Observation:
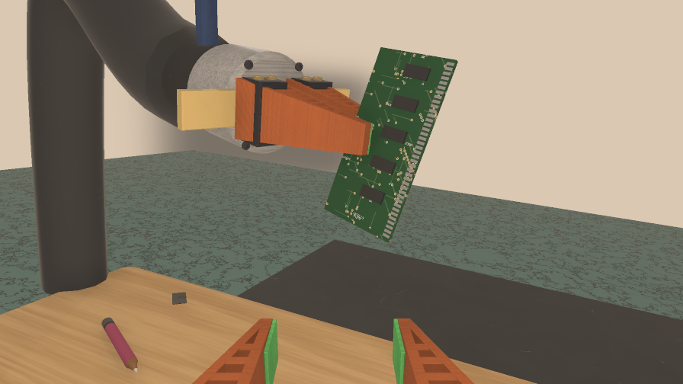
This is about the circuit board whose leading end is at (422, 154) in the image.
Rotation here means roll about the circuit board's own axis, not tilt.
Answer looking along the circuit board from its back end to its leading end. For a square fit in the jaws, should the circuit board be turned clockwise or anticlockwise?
clockwise
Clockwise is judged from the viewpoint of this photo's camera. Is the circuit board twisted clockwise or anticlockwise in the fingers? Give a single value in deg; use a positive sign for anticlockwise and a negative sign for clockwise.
-18
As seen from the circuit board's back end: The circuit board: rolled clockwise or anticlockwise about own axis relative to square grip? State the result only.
anticlockwise
